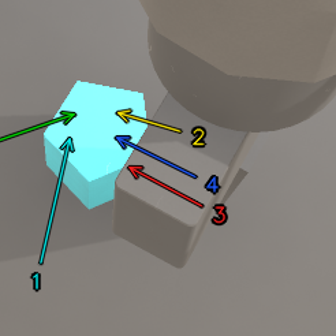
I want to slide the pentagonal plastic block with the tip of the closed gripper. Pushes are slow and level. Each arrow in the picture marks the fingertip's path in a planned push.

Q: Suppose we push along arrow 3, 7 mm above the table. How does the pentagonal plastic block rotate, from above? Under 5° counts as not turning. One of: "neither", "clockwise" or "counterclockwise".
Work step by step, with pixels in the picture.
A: The push goes from [201, 206] to [129, 167].
In the picture, it goes mostly left.
The center of mass is at [100, 144]. Projected to the push's height, it's at [100, 153].
The push's line passes through the center of mass.
Pushing left, through the center of mass, slides it with almost no turn.
Answer: neither
